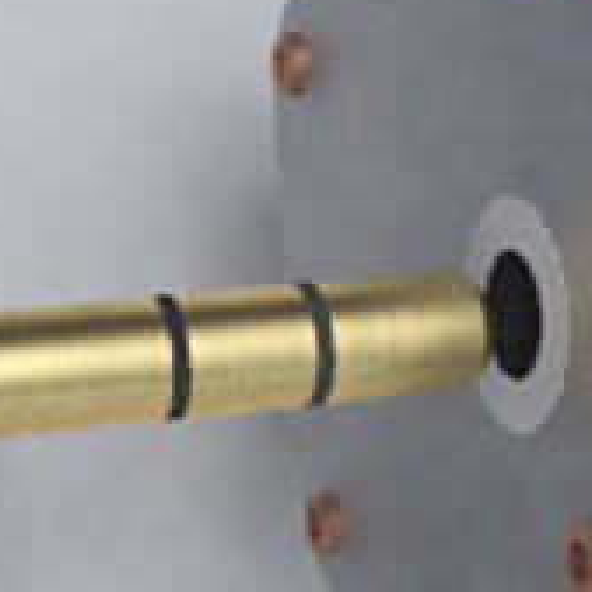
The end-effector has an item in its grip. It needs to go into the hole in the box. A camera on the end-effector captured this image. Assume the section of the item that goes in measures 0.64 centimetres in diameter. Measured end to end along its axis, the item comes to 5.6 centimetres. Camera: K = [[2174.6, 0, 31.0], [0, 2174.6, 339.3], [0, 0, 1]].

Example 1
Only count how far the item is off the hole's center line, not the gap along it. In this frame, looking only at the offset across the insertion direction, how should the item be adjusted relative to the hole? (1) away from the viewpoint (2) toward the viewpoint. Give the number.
2
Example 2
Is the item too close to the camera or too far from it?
Too far
